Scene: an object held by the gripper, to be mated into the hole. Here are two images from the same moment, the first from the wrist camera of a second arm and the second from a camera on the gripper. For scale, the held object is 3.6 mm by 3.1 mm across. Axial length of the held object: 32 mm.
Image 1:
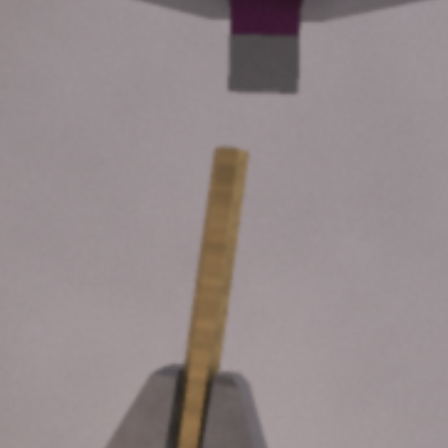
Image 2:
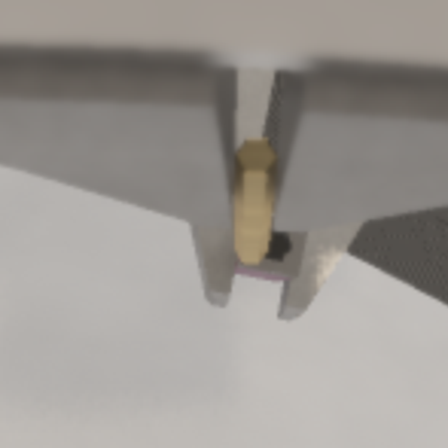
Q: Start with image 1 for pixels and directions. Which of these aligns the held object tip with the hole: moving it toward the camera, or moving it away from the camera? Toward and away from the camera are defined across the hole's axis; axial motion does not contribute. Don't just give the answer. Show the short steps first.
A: Tip at (232, 149), hole at (263, 91)
Gap along the axis ≈ 5.9 mm
Pushed straight in, it lands at (233, 91)
Its miss has a component of 0.6 px away from the camera
Scale that way ≈ 0.4 px/mm
Offset = 0.6 / 0.4 = 1.5 mm
Final answer: toward
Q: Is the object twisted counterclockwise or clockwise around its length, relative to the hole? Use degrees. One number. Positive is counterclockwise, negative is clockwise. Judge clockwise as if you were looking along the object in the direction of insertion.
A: +8
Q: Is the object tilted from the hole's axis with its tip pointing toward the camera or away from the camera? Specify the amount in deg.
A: away, 10°
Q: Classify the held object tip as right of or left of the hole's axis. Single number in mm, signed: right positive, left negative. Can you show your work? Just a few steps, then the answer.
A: Tip at (232, 149), hole at (263, 91)
Gap along the axis ≈ 5.9 mm
Pushed straight in, it lands at (233, 91)
Its miss has a component of 29.5 px left
Scale that way ≈ 9.87 px/mm
Offset = 29.5 / 9.87 = 3.0 mm
Final answer: -3.0
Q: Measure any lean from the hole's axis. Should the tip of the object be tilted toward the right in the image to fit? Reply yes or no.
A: no
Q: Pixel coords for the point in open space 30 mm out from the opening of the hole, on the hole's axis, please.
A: (253, 383)
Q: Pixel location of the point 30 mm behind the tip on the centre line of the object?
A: (191, 440)
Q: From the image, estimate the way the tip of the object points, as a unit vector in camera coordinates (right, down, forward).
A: [0.14, -0.97, 0.18]
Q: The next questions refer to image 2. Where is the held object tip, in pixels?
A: (251, 249)
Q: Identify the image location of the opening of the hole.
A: (275, 244)
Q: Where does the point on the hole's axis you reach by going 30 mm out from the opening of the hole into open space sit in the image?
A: (310, 224)
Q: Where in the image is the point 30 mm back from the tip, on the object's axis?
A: (255, 164)
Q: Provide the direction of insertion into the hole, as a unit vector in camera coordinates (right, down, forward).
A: [-0.03, -0.03, 1.00]
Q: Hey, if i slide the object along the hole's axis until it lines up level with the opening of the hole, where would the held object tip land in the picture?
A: (246, 252)
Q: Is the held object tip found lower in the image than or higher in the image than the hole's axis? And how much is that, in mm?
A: lower, 0.9 mm
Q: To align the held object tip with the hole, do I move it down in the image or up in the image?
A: up
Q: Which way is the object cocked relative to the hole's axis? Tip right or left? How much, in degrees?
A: right, 4°
